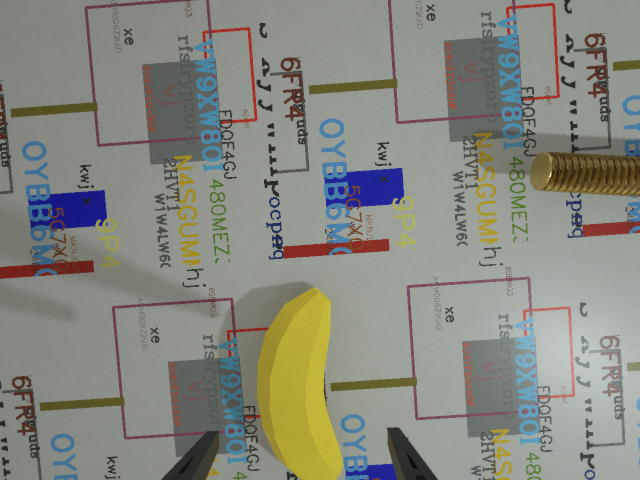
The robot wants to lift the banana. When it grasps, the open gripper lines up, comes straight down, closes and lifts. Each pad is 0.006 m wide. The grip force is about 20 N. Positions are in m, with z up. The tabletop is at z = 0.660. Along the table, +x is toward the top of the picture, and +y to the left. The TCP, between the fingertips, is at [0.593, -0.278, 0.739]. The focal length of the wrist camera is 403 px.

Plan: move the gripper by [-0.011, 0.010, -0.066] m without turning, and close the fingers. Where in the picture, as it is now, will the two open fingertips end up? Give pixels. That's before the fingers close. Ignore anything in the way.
[232, 394] and [348, 391]

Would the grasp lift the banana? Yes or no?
Yes

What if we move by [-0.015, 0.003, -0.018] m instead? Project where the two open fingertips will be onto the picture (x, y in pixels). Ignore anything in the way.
[224, 453] and [374, 450]

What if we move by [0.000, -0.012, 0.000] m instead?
[251, 439] and [420, 436]

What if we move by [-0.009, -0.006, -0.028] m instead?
[248, 425] and [390, 422]

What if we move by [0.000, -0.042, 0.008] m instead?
[330, 451] and [509, 448]

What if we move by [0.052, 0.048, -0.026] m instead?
[124, 290] and [268, 286]

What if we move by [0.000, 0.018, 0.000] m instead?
[171, 439] and [339, 435]
